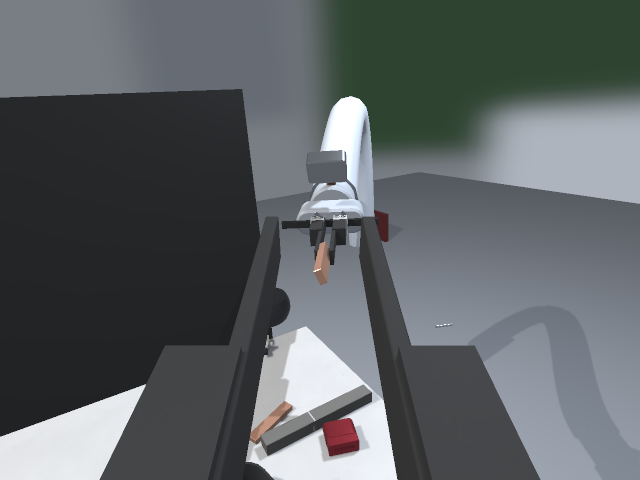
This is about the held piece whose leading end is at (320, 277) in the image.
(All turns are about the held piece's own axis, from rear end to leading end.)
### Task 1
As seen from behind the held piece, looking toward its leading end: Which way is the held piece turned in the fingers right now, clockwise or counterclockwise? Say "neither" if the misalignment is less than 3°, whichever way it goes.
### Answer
clockwise
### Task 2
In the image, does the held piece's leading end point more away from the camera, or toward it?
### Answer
toward
